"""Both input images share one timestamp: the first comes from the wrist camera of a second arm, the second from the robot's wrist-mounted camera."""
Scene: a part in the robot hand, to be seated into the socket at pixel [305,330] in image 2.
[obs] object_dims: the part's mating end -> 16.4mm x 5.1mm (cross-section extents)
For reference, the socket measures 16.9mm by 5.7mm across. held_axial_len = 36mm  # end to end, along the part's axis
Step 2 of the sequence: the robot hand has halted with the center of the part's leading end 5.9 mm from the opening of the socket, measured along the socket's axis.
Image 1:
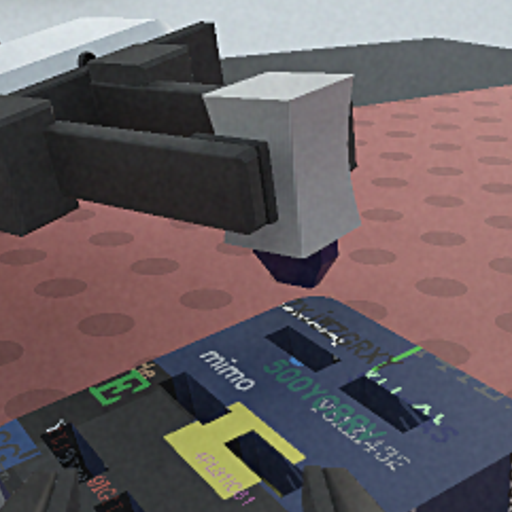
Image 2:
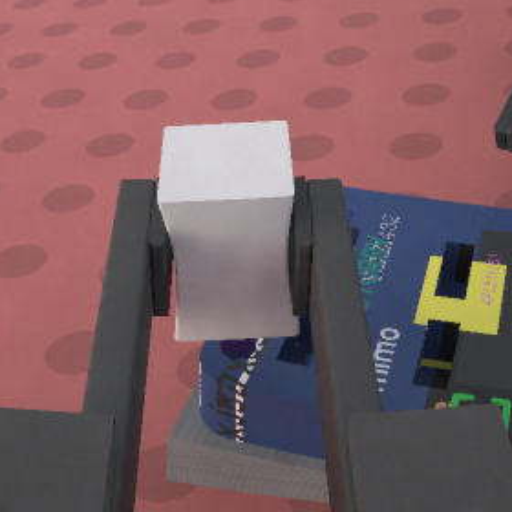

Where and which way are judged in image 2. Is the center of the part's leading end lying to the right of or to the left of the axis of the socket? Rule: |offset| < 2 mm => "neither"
left
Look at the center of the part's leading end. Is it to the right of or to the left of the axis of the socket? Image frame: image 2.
left
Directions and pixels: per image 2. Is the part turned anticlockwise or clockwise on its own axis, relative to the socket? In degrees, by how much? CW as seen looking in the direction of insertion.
anticlockwise, 18°
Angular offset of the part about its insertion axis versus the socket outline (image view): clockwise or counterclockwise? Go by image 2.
counterclockwise
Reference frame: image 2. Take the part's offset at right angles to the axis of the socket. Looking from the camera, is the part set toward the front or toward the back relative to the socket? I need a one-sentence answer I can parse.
It is set toward the front.
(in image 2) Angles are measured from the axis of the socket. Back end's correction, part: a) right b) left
a
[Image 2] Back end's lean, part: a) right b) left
b
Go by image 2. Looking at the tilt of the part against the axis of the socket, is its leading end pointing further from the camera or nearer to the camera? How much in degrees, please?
further, 2°
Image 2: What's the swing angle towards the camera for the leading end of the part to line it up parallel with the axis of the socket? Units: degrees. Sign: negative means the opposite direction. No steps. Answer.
2
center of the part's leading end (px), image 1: [297, 283]
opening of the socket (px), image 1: [301, 348]
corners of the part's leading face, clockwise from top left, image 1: [277, 281], [285, 276], [319, 284], [311, 289]
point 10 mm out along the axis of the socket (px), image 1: [295, 299]
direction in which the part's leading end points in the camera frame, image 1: [0.12, 0.83, 0.54]
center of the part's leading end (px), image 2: [239, 340]
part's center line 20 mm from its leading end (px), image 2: [232, 246]
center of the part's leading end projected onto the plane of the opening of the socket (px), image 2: [239, 366]
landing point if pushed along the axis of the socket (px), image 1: [301, 310]
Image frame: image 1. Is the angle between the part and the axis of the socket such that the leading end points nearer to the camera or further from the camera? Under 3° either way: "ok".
nearer
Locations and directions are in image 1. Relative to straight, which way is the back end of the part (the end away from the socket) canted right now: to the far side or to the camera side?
Far side
